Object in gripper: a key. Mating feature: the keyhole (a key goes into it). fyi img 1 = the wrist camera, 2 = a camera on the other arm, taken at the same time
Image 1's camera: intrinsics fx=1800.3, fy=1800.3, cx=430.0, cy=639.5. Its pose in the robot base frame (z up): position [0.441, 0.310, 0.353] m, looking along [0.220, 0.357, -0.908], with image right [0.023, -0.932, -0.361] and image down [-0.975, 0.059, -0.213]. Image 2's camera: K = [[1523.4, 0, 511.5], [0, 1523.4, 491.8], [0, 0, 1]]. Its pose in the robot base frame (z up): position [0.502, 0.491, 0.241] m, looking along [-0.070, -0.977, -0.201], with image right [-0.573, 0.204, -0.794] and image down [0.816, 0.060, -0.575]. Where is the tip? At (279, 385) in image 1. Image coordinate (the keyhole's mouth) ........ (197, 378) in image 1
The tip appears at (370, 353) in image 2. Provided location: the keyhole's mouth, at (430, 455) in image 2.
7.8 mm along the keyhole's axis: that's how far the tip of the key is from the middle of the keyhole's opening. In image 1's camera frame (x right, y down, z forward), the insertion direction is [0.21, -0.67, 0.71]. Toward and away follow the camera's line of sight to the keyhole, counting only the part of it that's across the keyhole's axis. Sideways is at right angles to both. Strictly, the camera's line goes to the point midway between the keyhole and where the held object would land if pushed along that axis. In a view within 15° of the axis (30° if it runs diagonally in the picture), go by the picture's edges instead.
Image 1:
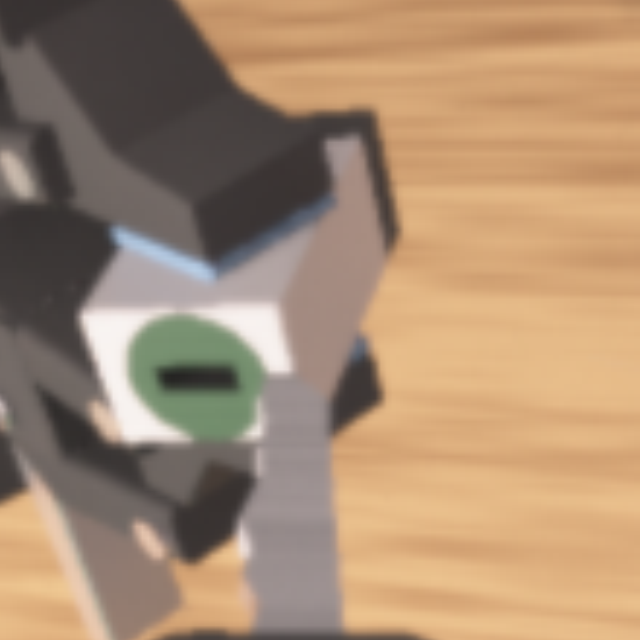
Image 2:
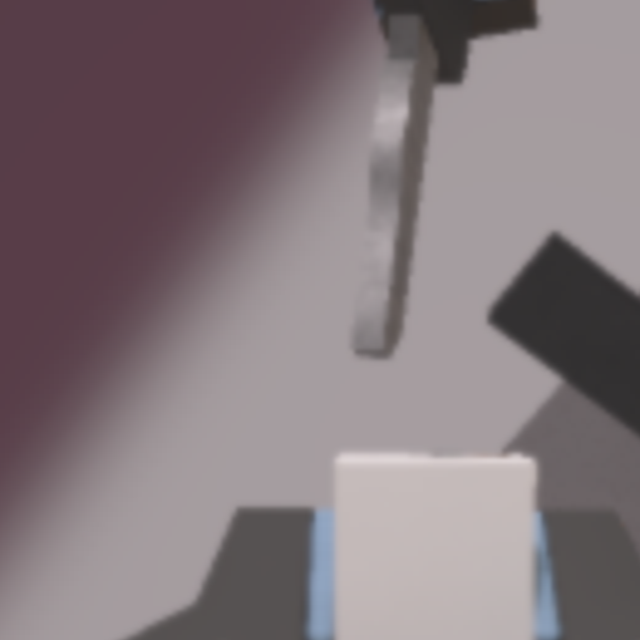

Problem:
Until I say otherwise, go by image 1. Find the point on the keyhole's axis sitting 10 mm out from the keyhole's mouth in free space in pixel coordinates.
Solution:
(161, 448)
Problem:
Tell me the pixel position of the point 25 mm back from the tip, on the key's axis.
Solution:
(290, 614)
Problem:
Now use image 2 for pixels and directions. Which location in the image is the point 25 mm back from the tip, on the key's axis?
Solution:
(409, 69)
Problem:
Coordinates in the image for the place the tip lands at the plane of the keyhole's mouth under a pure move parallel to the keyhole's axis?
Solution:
(370, 453)
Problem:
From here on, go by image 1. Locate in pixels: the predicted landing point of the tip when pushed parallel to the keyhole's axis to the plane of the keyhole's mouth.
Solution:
(304, 330)
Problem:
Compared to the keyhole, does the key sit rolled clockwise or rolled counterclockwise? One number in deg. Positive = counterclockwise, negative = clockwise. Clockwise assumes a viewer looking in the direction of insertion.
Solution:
-17
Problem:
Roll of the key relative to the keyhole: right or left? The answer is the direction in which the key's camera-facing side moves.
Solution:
Right
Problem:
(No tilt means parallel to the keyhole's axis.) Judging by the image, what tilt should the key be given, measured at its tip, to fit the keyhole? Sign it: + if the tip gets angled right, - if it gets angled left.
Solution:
17°
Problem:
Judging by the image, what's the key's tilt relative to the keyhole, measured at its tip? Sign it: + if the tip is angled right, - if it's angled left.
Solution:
-17°
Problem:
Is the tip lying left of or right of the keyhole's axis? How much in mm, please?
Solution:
Right, 6.2 mm
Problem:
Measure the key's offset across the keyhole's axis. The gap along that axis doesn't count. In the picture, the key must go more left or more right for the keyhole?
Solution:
More left
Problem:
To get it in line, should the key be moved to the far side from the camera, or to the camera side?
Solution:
To the far side from the camera, 9.7 mm.
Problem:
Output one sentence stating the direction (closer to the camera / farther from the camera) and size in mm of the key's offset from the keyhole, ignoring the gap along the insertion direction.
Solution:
The key is 9.7 mm closer to the camera.
